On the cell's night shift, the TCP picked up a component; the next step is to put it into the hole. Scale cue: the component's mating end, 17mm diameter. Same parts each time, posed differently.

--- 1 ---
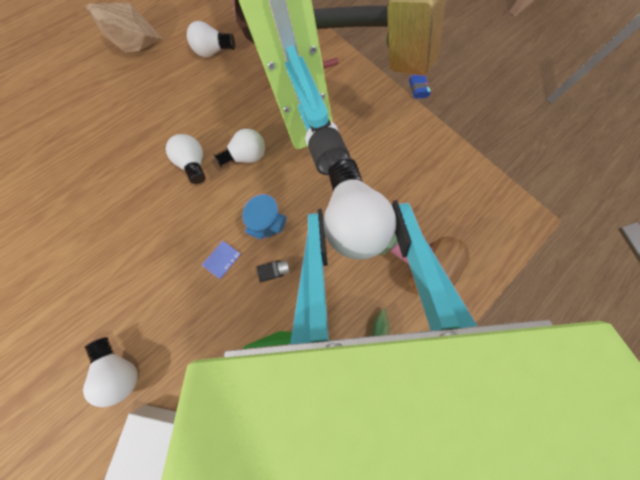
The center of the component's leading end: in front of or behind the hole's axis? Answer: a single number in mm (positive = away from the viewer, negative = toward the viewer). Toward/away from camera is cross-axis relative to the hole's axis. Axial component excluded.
-3.7
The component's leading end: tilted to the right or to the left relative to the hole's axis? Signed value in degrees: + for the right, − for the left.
6
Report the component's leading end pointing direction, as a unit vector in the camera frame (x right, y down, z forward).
[-0.19, -0.87, 0.46]

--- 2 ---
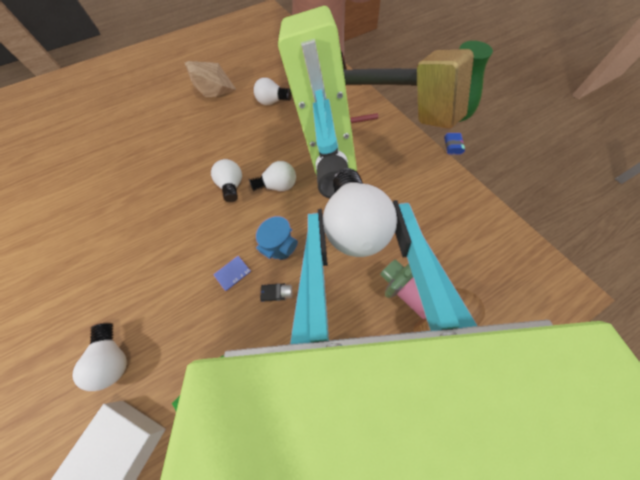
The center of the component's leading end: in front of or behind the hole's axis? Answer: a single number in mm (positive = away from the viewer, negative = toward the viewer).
-5.7
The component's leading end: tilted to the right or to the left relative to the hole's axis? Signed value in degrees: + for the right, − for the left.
-3
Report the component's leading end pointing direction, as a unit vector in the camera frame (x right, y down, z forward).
[-0.10, -0.70, 0.71]

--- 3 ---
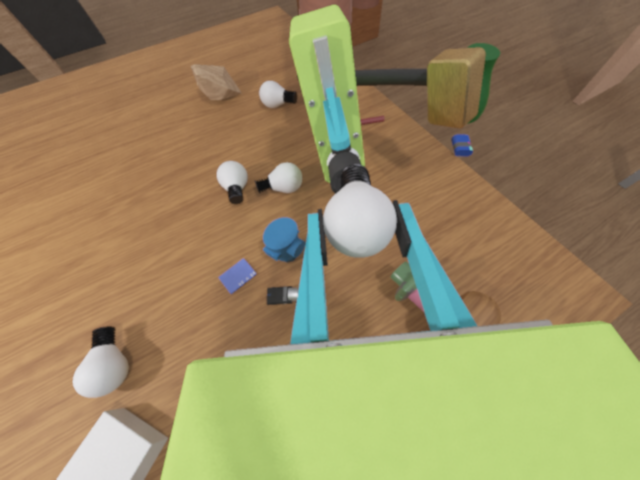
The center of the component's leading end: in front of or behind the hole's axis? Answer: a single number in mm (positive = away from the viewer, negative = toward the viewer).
-4.7
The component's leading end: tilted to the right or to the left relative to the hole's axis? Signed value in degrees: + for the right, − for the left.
5
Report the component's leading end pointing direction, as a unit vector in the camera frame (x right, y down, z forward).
[0.03, -0.76, 0.65]

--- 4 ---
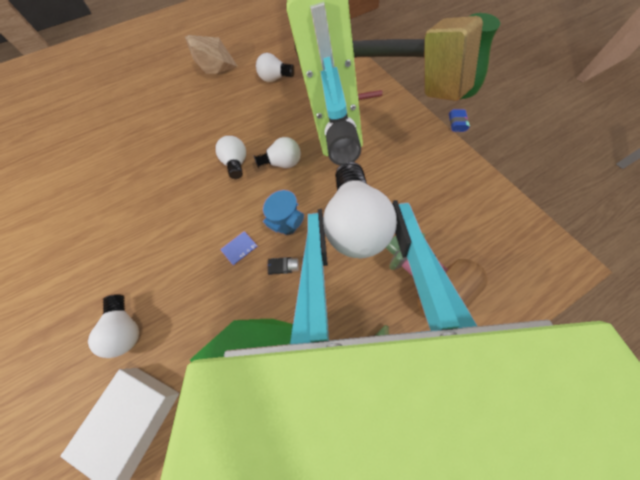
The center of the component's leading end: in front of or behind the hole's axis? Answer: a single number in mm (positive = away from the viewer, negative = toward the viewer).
0.0
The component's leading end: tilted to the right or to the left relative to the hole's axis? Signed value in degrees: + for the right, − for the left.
0
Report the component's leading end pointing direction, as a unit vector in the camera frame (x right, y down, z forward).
[-0.07, -0.80, 0.60]

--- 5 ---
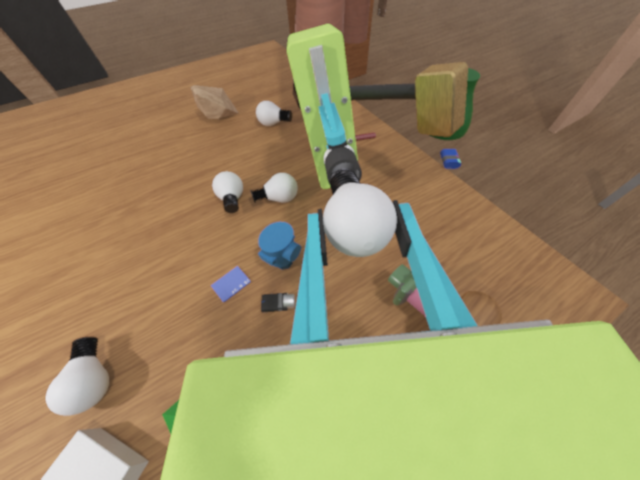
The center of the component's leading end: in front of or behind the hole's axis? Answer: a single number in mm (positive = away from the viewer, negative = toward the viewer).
-1.3
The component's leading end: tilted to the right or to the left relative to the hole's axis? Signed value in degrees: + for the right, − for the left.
-3
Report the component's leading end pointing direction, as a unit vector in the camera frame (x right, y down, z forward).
[-0.15, -0.69, 0.71]

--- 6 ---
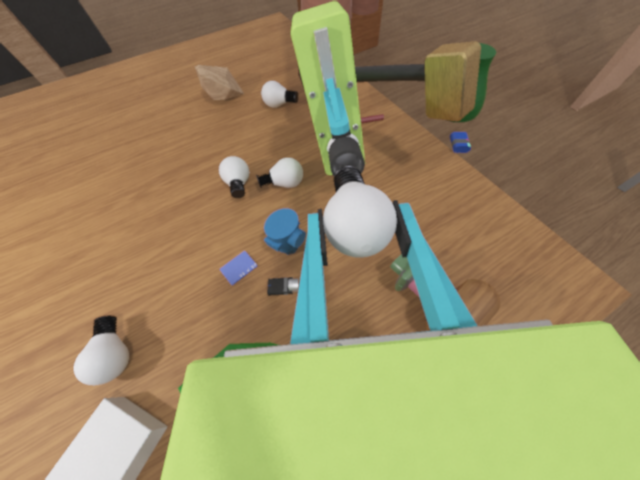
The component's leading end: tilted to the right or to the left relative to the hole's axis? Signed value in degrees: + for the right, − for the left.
-2
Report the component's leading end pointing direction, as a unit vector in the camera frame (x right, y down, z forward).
[-0.09, -0.74, 0.67]

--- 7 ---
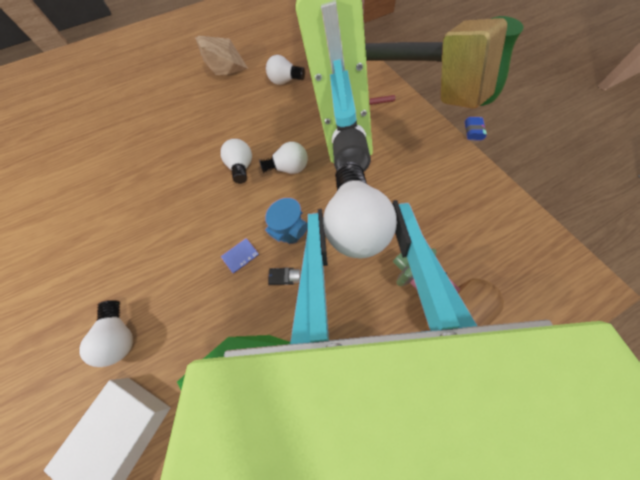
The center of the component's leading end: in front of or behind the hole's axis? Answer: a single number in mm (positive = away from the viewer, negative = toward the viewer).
3.4
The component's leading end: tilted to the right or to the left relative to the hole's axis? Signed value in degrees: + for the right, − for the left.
-2
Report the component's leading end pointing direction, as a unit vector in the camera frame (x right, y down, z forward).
[-0.07, -0.80, 0.60]
